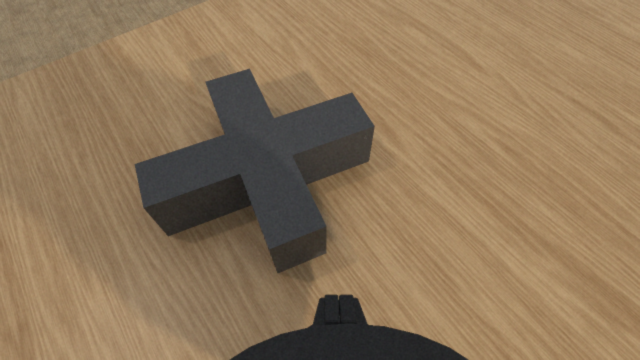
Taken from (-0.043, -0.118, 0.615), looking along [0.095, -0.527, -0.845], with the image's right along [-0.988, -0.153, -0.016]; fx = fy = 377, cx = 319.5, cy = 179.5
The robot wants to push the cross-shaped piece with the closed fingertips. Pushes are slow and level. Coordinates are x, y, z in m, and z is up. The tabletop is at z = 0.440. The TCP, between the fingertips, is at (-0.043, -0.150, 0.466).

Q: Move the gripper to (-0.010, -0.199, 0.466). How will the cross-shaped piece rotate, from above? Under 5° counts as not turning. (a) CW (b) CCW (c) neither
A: c
